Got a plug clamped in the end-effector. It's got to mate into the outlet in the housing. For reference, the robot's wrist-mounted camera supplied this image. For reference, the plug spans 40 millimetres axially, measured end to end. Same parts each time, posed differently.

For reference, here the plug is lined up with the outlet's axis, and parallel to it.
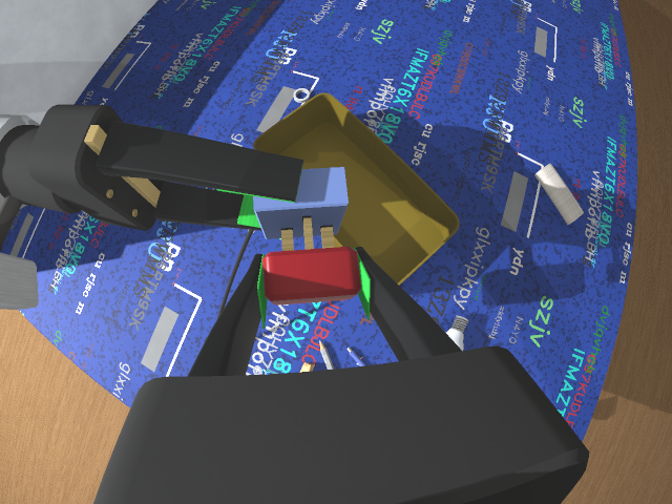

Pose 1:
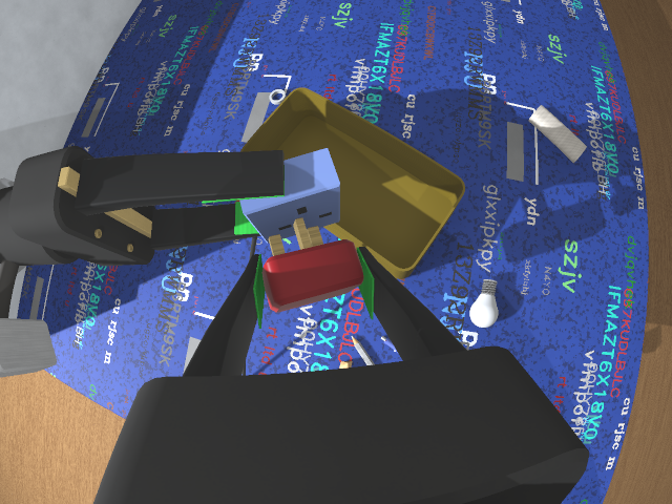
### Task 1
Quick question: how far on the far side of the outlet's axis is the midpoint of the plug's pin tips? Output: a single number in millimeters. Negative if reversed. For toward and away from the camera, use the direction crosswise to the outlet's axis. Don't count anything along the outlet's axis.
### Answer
12
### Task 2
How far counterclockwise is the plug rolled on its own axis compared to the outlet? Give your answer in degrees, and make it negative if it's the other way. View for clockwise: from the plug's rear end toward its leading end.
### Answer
-15.3
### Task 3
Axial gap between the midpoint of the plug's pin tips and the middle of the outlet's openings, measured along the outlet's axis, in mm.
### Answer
0 mm

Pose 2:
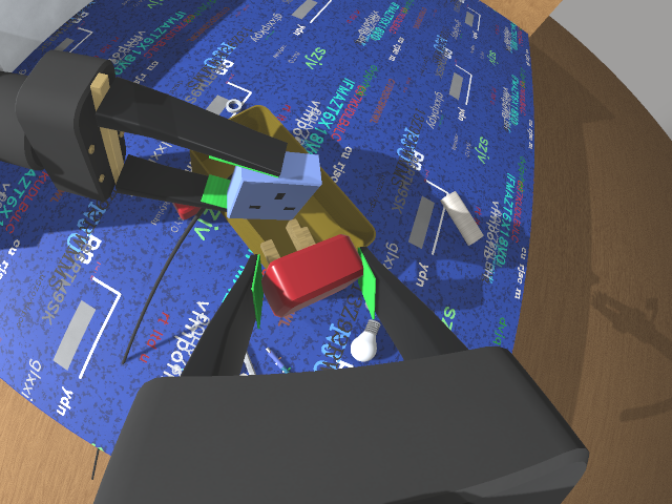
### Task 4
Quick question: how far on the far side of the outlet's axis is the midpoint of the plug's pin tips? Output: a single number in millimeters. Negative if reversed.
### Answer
-16
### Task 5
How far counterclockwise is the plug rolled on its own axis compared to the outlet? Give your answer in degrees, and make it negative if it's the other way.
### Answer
2.9
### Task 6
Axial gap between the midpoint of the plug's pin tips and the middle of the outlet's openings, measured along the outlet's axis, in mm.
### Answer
23 mm

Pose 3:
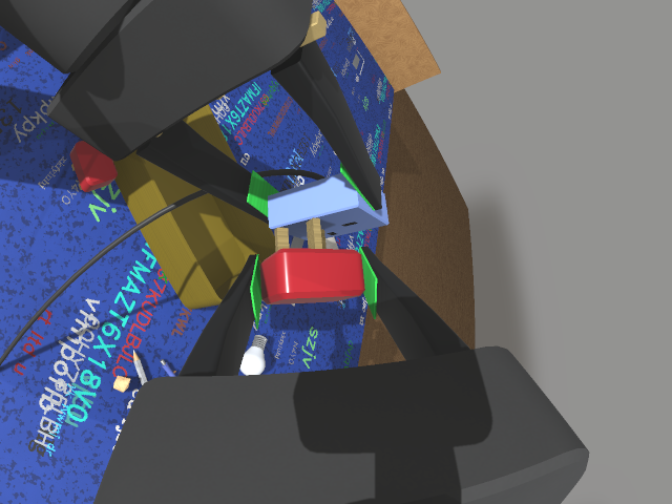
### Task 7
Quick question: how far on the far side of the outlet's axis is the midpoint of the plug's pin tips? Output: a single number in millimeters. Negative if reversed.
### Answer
-15
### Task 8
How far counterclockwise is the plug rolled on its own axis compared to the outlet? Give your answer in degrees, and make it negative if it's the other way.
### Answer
34.1
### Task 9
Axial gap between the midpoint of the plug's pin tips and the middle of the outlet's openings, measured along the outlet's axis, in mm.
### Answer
1 mm

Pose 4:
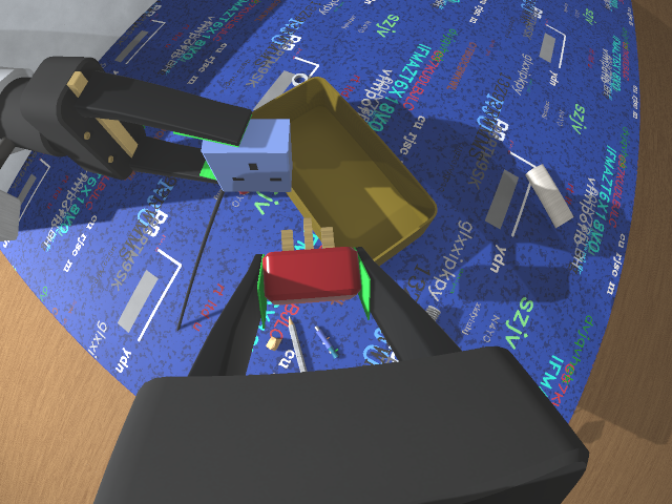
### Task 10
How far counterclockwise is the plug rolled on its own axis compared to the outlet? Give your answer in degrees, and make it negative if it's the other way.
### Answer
0.0
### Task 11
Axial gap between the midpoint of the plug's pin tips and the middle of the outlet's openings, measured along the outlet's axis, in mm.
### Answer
29 mm

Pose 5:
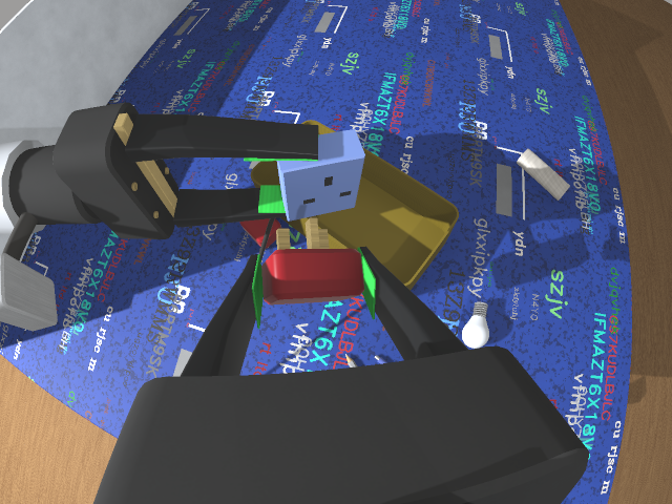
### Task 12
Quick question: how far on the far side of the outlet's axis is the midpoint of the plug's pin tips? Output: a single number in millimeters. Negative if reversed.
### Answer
-5
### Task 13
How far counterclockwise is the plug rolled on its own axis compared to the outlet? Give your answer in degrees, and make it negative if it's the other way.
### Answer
-15.9
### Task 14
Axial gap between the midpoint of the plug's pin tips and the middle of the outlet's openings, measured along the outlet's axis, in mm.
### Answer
20 mm

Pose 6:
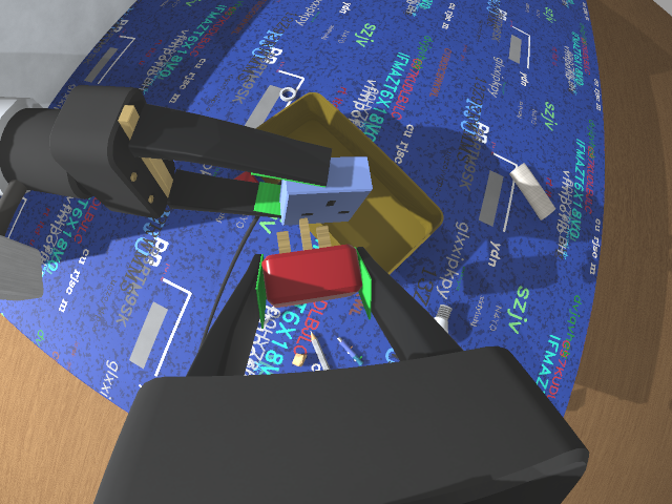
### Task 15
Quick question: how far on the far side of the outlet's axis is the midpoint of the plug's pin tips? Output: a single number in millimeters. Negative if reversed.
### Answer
-12
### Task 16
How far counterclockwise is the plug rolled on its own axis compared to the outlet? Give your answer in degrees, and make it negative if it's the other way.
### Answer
4.0
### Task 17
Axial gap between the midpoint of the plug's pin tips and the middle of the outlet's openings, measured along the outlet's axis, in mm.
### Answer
12 mm

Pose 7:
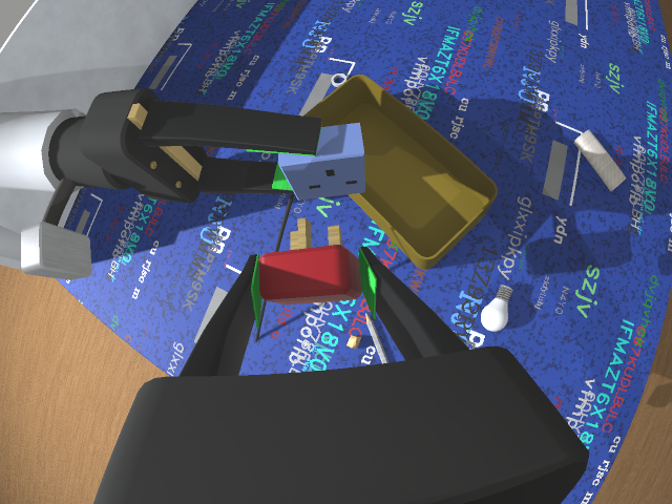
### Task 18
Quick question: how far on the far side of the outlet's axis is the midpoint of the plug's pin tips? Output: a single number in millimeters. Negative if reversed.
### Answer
-6
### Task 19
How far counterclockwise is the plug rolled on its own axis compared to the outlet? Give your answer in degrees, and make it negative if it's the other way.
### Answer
10.9
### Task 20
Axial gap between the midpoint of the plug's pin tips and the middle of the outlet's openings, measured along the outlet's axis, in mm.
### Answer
28 mm
